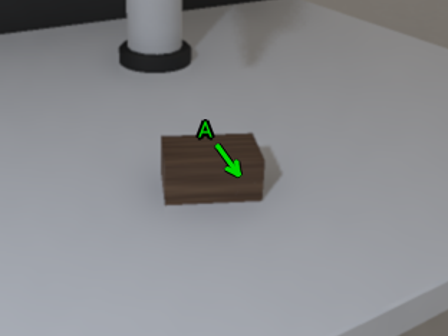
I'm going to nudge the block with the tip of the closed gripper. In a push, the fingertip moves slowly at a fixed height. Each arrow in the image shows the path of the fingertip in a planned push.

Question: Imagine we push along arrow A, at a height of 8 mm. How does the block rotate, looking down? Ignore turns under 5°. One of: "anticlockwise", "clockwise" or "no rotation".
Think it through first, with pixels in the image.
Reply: The push goes from (217, 146) to (238, 174).
In the image, it goes mostly down.
The center of mass is at (210, 167). Projected to the push's height, it's at (210, 178).
The push's line passes right of the center of mass.
Pushing down, right of the center of mass, turns it clockwise.
Answer: clockwise
